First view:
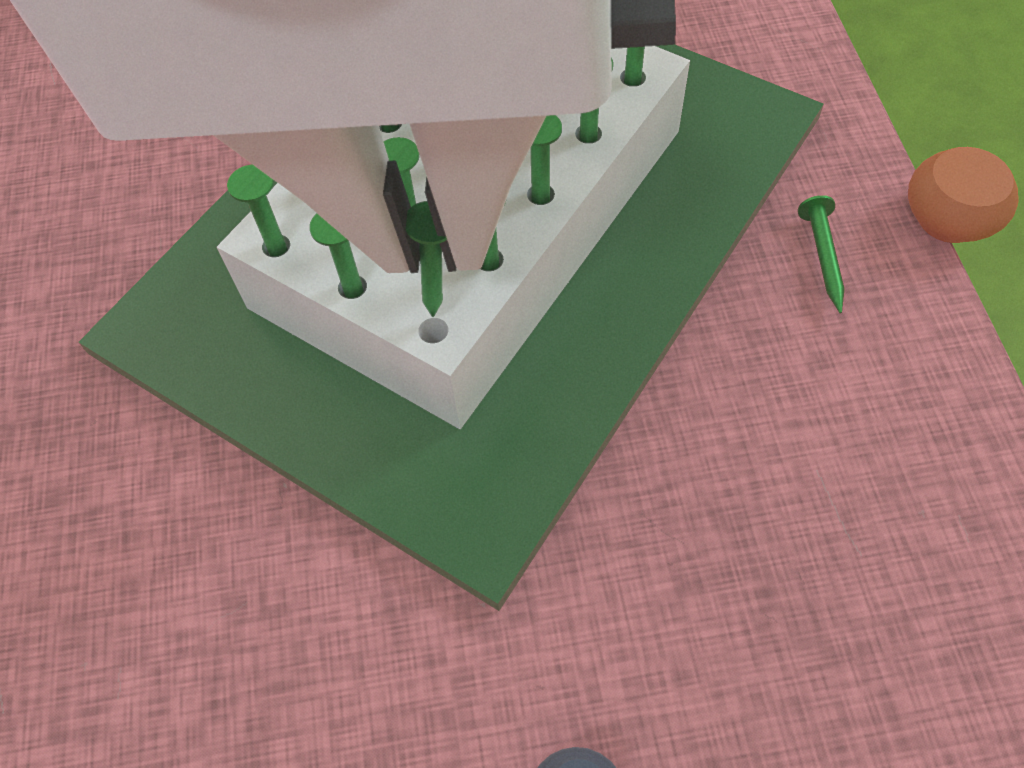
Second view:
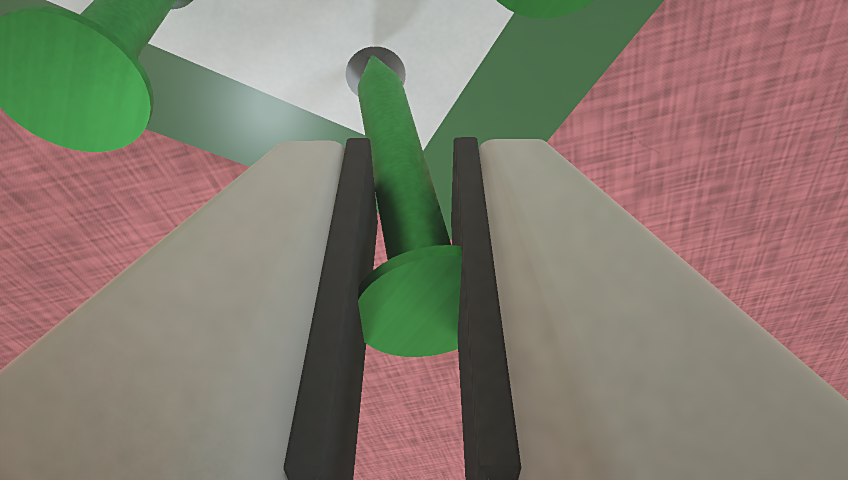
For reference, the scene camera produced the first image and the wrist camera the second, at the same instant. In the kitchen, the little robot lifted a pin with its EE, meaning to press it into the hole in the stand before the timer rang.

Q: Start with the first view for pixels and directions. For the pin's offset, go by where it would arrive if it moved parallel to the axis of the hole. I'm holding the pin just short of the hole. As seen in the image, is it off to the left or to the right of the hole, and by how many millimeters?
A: To the right, 1 mm
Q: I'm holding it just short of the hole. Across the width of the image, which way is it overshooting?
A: To the right.
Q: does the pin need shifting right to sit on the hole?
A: no
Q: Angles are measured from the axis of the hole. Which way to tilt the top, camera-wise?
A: Away from the camera.
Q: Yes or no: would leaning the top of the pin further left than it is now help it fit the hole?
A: yes
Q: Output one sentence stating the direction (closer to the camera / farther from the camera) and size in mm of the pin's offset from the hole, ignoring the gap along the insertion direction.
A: The pin is 3 mm farther from the camera.
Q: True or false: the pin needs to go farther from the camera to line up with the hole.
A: False
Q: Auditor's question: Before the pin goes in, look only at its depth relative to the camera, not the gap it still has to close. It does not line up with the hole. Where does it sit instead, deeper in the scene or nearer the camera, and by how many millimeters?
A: Deeper in the scene, 3 mm
